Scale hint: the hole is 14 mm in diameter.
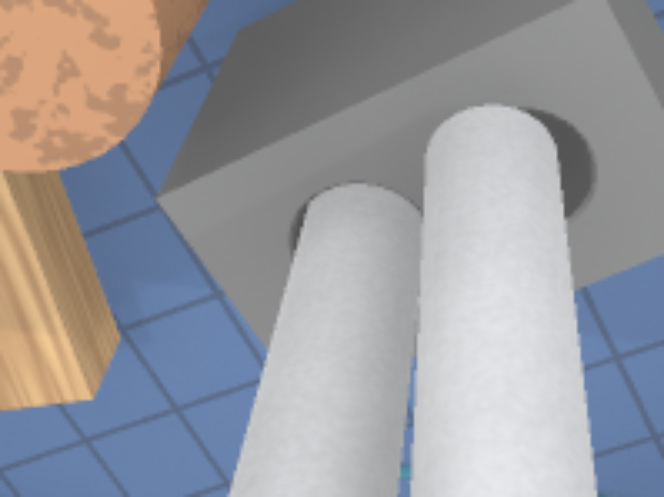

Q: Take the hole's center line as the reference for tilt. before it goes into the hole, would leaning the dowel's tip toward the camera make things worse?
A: yes
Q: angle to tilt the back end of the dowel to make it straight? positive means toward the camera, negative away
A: +5°
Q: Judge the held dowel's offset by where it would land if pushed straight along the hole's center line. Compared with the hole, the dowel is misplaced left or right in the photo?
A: Left
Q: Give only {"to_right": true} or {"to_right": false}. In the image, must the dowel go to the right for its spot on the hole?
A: {"to_right": true}
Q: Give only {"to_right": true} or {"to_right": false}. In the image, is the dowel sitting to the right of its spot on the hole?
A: {"to_right": false}
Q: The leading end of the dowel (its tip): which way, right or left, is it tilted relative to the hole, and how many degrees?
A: Left, 2°
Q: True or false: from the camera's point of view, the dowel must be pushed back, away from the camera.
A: True
